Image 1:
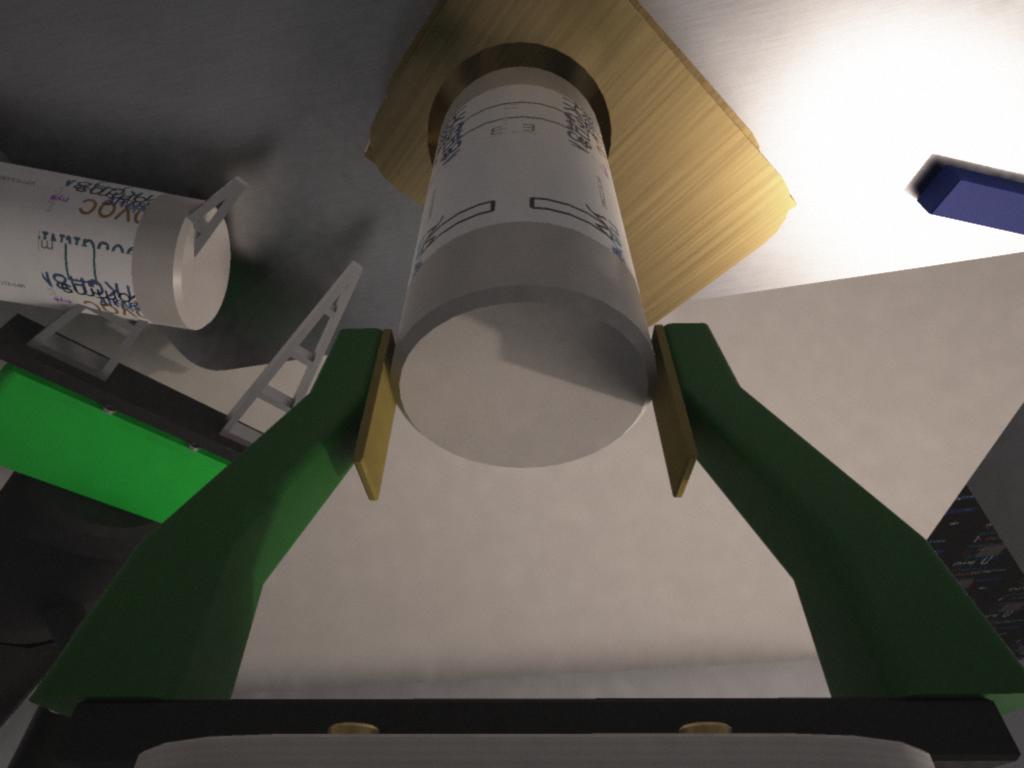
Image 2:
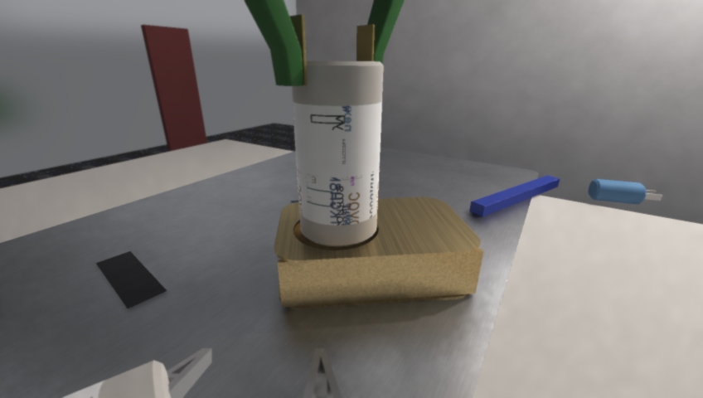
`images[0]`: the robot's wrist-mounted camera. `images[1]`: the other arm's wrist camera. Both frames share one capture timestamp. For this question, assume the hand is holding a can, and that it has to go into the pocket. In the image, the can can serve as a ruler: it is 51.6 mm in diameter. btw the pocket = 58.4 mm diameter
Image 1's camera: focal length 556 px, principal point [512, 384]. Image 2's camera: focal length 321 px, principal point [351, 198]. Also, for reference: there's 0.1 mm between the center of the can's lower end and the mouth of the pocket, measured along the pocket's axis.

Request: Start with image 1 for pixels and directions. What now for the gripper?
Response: It's lined up and straight, so push it straight in.
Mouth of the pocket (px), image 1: [519, 145]
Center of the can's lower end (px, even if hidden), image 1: [519, 152]
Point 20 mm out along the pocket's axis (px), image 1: [519, 175]
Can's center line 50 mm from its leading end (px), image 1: [521, 239]
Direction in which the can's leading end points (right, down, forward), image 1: [0.00, -0.74, 0.68]
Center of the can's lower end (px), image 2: [338, 228]
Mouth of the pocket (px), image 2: [336, 227]
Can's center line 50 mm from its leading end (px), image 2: [338, 157]
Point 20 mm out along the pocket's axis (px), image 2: [335, 200]
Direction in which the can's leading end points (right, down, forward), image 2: [-0.01, 0.92, 0.39]
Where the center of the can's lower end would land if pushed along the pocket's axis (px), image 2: [338, 228]
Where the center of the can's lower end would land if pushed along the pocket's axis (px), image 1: [519, 152]
